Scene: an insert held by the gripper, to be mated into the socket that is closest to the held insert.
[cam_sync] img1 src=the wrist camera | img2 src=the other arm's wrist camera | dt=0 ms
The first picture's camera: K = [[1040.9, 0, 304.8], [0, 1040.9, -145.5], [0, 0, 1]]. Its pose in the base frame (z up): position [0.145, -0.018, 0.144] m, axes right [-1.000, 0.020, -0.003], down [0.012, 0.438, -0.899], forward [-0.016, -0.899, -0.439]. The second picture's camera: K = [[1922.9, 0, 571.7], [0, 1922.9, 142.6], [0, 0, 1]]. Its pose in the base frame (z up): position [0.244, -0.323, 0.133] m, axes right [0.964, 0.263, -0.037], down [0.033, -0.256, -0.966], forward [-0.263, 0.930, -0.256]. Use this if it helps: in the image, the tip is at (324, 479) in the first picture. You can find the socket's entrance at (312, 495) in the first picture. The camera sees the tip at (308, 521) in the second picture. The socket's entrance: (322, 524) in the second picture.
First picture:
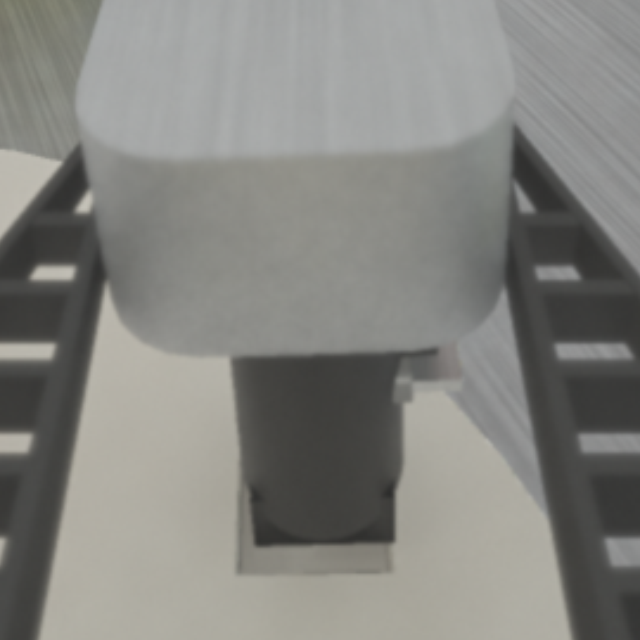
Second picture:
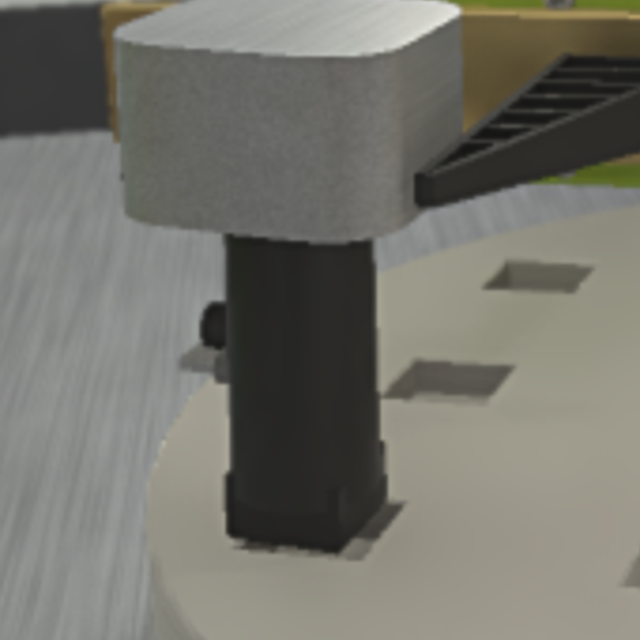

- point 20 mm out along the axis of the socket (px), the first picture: (312, 385)
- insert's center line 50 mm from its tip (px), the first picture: (305, 174)
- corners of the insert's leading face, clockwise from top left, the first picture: (263, 422), (383, 418), (392, 543), (258, 547)
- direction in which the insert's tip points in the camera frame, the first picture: [0.05, 0.90, 0.44]
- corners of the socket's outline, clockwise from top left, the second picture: (289, 491), (405, 502), (359, 559), (236, 547)
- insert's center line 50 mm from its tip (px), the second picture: (297, 170)
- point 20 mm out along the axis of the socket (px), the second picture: (312, 388)
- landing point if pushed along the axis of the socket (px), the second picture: (308, 527)
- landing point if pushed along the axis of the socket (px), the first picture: (324, 484)

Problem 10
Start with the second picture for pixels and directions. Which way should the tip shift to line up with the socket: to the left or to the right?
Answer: right

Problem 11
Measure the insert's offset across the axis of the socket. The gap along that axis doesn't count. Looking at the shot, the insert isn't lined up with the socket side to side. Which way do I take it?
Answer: Right

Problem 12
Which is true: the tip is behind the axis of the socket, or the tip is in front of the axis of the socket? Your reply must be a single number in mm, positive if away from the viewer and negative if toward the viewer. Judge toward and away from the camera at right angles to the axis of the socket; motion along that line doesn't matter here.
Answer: -0.6

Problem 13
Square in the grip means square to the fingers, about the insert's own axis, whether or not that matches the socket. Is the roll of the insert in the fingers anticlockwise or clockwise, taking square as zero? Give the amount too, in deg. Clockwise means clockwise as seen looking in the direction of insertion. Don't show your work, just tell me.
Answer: 0.0 degrees

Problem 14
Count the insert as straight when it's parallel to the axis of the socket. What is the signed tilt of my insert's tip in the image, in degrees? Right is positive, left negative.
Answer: -2.4°

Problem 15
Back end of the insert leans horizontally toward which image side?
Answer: Right

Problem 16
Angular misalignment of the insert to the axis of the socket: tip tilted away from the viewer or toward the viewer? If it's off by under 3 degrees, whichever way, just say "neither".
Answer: neither

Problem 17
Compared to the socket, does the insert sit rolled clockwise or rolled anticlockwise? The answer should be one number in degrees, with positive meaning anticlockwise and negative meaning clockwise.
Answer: -1.1

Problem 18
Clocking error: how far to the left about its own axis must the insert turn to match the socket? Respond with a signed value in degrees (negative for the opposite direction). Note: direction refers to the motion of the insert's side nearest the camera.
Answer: -1.1

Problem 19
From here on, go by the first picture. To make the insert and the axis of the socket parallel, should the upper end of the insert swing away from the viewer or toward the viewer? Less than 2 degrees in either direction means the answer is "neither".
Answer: neither

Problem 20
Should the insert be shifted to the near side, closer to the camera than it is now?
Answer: Yes
